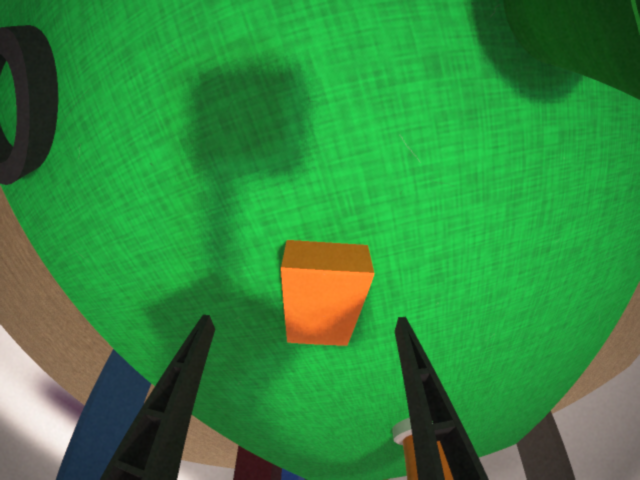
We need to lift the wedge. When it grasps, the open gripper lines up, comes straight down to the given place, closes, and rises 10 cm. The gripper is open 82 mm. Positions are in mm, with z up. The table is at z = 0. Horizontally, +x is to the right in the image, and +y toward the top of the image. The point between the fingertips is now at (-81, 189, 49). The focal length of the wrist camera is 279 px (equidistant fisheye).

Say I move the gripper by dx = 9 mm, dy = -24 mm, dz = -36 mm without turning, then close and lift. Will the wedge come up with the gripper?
Yes.
